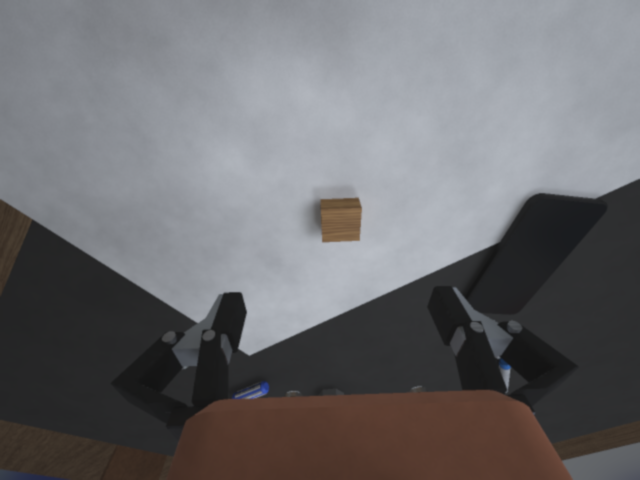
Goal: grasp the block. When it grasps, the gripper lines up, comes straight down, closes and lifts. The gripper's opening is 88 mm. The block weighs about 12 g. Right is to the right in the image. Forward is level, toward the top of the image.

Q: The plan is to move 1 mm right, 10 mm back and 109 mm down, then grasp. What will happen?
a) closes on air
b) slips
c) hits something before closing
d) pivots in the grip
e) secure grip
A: e

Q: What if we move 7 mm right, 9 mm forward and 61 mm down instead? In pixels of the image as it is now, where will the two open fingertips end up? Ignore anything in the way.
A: (272, 218) and (408, 214)

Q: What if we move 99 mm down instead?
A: (270, 203) and (383, 200)

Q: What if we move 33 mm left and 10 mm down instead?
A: (181, 288) and (357, 283)

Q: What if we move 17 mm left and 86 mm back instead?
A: (240, 390) and (373, 385)

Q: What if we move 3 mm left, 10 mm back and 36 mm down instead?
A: (253, 266) and (398, 262)

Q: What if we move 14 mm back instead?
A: (249, 320) and (423, 315)

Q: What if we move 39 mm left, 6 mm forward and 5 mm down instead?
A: (162, 287) and (348, 282)

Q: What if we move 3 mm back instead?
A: (245, 306) and (428, 300)
